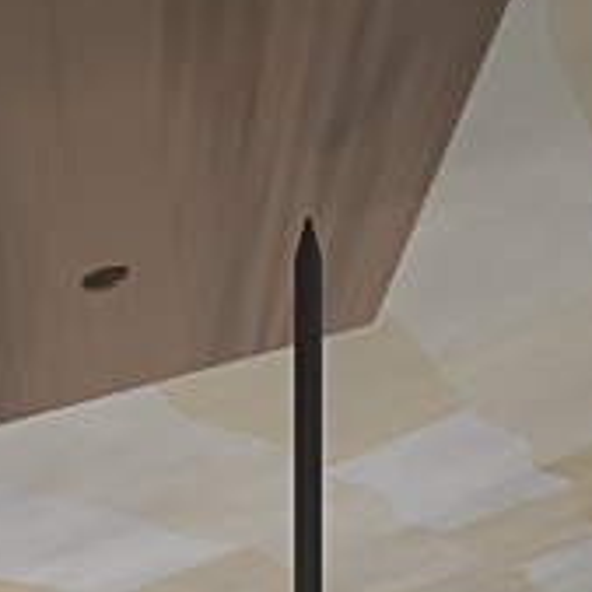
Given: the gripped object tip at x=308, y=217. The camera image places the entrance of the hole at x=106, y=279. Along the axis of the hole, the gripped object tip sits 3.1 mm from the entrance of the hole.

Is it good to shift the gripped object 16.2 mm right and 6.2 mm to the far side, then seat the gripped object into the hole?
Not yet. That move goes the wrong way. Swing the gripped object's rear end 18° right and 2° to the far side, pivoting on its tip. Shift the gripped object 16.2 mm left and 6.2 mm to the far side. Then guide it straight in.
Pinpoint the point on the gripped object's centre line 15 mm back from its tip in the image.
x=308, y=415
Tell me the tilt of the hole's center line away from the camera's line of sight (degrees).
68
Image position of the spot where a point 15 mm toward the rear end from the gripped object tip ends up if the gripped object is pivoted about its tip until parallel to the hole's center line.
x=370, y=406
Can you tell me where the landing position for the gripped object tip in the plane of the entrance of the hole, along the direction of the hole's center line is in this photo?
x=295, y=178
